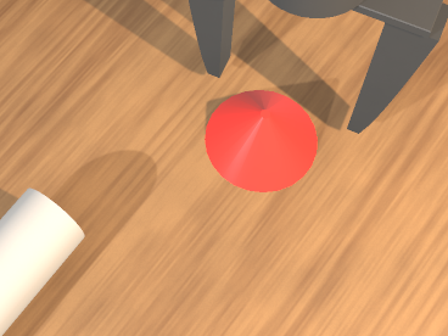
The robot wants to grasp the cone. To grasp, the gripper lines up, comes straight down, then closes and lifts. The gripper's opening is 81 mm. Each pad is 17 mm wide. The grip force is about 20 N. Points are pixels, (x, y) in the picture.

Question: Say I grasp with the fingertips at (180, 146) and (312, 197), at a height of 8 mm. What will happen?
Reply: It slips out as the fingers close.
